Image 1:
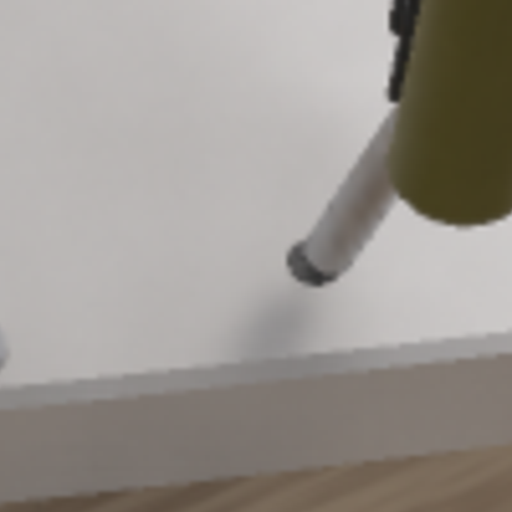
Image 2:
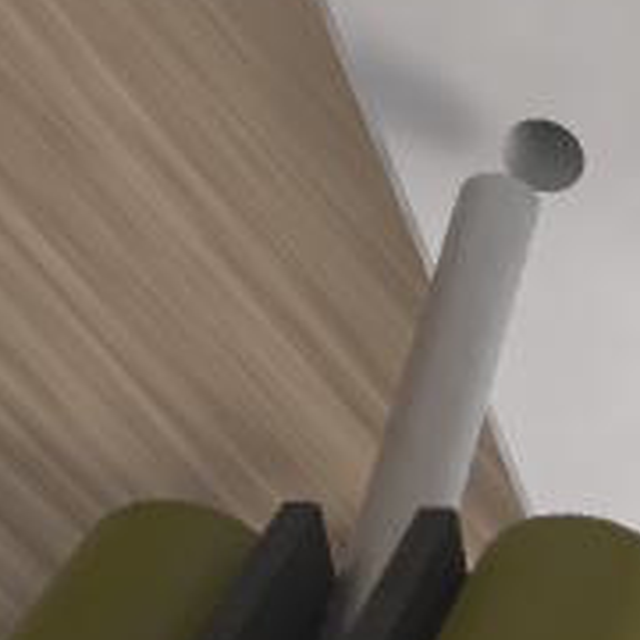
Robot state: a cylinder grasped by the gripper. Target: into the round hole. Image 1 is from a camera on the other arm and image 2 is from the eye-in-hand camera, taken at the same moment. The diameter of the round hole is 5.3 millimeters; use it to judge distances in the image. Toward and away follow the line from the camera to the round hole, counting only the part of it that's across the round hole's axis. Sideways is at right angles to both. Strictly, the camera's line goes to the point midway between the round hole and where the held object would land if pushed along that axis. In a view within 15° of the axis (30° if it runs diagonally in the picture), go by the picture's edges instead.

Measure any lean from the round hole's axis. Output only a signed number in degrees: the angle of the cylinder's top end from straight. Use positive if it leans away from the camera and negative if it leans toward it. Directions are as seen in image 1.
6
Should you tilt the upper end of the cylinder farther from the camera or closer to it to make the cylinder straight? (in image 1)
closer
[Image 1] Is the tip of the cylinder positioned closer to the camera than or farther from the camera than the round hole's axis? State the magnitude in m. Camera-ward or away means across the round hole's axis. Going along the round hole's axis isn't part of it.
closer, 0.0014 m
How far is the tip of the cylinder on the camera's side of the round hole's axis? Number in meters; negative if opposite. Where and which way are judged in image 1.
0.0014
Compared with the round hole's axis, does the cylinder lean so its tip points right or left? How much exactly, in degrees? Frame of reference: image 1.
left, 15°
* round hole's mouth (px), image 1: (315, 261)
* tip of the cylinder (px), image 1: (328, 252)
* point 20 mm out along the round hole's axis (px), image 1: (336, 144)
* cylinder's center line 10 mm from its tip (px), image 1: (369, 193)
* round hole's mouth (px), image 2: (543, 156)
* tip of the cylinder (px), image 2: (499, 200)
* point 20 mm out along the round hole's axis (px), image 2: (438, 319)
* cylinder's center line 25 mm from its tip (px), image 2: (405, 521)
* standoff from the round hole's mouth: 0.0044 m
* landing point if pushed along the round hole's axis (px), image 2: (521, 168)
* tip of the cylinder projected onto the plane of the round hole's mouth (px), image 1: (324, 276)
